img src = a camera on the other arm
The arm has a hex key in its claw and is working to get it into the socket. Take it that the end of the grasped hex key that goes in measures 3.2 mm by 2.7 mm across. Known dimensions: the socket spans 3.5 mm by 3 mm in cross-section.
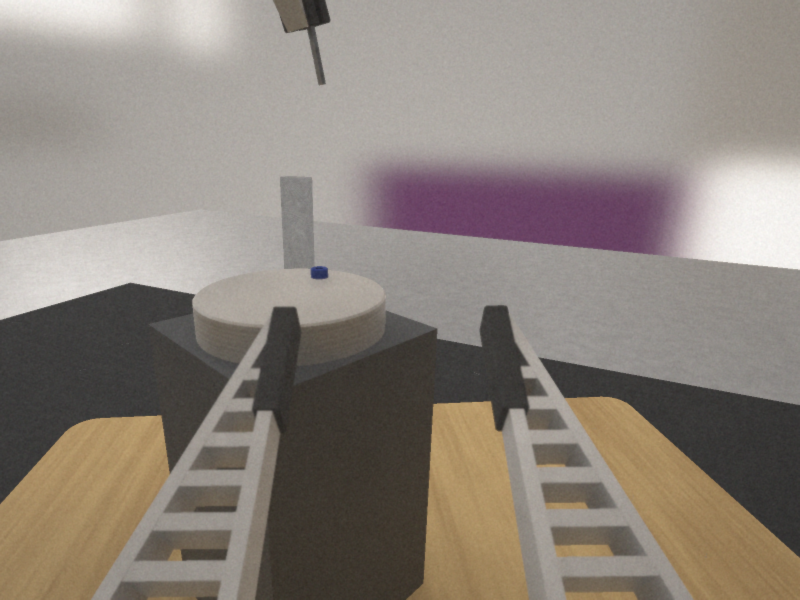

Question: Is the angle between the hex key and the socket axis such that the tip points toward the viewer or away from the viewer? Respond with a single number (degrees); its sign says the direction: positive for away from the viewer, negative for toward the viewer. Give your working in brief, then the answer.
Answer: If it were straight, the hex key would be seen about 95° from end-on
It's seen about 84° from end-on
Its top leans 95 - 84 = 11° toward the viewer, so its tip points away from the viewer
Answer: 11

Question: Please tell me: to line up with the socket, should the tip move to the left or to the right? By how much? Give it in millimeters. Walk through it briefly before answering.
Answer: Tip at [322, 84], socket at [319, 268]
Gap along the axis ≈ 68.7 mm
Pushed straight in, it lands at [325, 267]
Its miss has a component of 6.6 px to the right
Scale that way ≈ 2.48 px/mm
Offset = 6.6 / 2.48 = 2.7 mm
Answer: left, 2.7 mm

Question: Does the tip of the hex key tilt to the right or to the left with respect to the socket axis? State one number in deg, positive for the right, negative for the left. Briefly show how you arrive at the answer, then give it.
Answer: Tip at [322, 84]
10 mm back along its center line: [316, 54]
If it were straight, that would be at [321, 54]
The difference has a component of 5.5 px to the left
At about 2.84 px/mm, that's 5.5 / 2.84 = 1.9 mm
Its top leans asin(1.9 / 10) = 11° that way, so its tip points to the right
Answer: 11

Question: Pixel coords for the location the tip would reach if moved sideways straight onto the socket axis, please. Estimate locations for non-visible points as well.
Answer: [314, 83]
